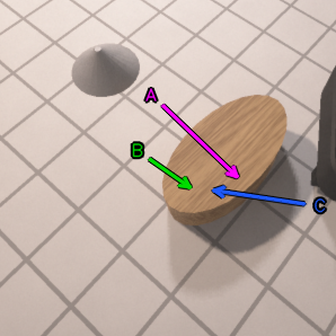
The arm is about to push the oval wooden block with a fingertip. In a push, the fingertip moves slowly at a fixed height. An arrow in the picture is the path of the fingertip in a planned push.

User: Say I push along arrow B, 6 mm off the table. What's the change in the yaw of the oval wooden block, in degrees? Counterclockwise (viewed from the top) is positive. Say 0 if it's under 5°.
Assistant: 21

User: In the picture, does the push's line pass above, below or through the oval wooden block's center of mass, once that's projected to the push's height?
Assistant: Below it

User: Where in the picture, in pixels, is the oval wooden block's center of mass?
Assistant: (226, 159)

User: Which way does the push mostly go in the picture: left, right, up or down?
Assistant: right

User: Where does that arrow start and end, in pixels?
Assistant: From (150, 159) to (189, 187)
